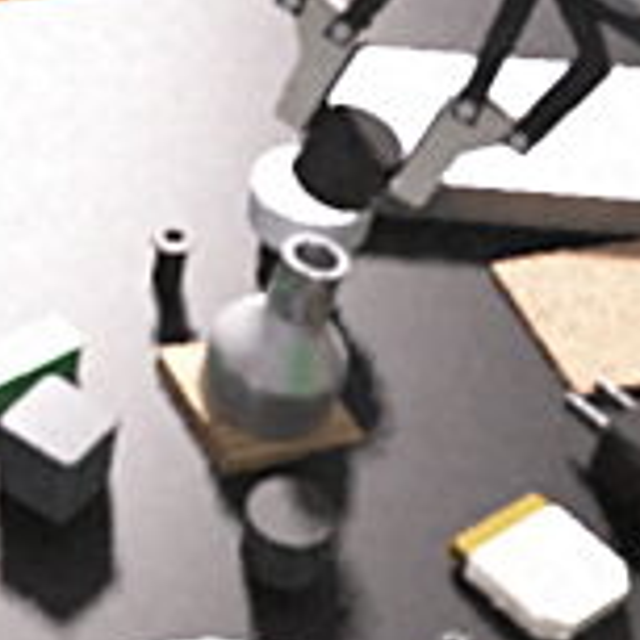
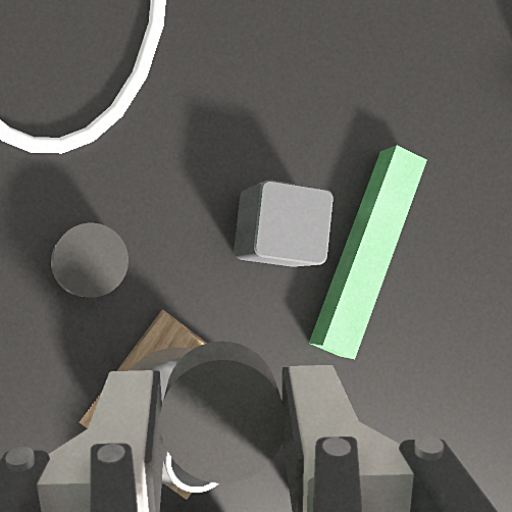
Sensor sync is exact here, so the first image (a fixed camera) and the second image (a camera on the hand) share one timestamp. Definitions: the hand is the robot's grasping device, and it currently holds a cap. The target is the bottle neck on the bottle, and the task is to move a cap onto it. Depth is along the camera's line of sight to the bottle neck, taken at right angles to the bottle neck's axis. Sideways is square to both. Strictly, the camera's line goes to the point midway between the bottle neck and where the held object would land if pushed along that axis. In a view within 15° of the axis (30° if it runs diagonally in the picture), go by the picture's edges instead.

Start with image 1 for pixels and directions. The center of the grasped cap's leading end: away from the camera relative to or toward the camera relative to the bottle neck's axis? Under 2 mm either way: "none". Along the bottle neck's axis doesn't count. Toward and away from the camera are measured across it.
toward
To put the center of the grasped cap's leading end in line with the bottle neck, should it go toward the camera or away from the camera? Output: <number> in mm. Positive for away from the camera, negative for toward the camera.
30
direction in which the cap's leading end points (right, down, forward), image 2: [0.01, -0.06, 1.00]
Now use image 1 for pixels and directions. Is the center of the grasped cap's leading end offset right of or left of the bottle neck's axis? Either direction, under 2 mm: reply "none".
left
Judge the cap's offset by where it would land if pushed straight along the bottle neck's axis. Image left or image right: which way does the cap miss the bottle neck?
Image left
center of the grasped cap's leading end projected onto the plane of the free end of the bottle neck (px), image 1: (280, 309)
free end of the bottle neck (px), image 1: (316, 256)
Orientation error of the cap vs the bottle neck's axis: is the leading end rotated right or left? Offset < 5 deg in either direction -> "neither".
left
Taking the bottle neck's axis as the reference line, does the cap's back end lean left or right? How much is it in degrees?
right, 10 deg
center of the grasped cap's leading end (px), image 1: (330, 183)
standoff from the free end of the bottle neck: 46 mm
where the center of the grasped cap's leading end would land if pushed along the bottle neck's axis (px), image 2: (193, 354)
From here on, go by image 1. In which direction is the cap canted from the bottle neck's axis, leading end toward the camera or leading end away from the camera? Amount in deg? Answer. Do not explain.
away, 1 deg
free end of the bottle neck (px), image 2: (198, 460)
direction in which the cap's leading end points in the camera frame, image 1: [-0.32, 0.68, 0.66]
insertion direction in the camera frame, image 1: [-0.18, 0.76, 0.63]
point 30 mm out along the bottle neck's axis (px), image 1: (348, 175)
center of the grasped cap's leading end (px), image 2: (221, 396)
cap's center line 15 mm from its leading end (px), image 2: (222, 416)
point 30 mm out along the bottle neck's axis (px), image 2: (216, 502)
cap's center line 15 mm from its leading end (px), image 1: (356, 143)
